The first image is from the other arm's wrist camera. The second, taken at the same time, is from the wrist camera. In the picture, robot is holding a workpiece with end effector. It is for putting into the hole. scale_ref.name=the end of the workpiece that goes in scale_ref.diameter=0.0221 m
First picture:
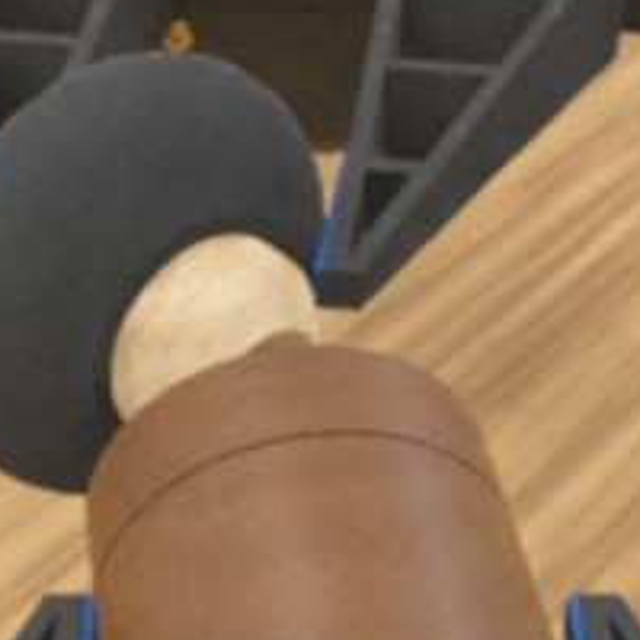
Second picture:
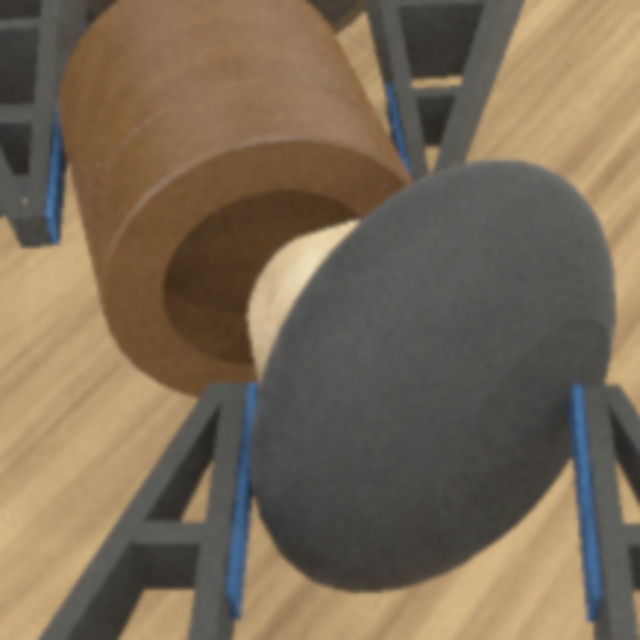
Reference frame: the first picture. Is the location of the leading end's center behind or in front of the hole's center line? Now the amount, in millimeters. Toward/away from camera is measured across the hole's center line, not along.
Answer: 5.9 mm in front
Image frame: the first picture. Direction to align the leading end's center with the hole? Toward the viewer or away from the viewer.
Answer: away
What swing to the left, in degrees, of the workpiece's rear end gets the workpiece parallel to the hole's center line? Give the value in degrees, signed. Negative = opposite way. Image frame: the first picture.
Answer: -31
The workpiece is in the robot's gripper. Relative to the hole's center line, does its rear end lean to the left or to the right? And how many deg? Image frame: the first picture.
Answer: 31 deg left
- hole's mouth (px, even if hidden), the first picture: [289, 503]
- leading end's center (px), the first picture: [268, 392]
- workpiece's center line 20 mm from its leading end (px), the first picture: [141, 292]
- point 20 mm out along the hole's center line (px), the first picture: [258, 363]
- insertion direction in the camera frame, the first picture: [0.18, 0.79, -0.59]
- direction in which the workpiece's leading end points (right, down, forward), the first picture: [0.66, 0.59, -0.46]
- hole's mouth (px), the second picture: [273, 282]
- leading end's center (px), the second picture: [293, 291]
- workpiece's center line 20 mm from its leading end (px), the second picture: [437, 381]
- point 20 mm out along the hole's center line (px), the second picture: [318, 402]
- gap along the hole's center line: 9.0 mm
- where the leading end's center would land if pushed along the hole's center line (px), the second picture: [273, 240]
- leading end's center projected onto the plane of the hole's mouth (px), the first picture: [283, 458]
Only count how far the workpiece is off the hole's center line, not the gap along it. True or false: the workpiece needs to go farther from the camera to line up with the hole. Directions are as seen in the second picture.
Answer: True
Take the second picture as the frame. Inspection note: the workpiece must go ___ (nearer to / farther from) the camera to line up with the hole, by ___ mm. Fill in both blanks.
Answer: Farther from, 5.7 mm
